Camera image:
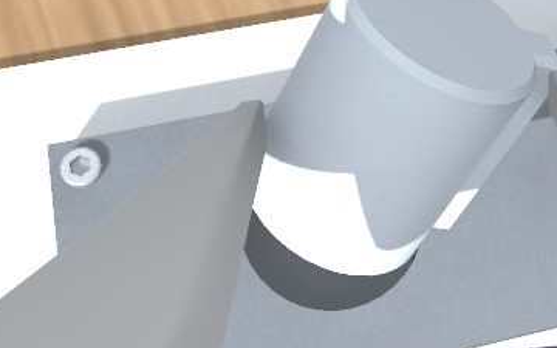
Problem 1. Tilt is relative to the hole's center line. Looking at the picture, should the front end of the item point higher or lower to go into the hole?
higher

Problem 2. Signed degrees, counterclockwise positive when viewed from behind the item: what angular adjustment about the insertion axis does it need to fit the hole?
+7.0

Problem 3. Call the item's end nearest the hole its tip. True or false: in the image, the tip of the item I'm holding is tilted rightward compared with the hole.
False

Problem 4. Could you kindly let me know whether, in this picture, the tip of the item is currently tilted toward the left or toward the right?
The tip is tilted toward the left.

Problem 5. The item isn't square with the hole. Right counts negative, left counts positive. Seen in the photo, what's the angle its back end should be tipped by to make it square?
22.3°
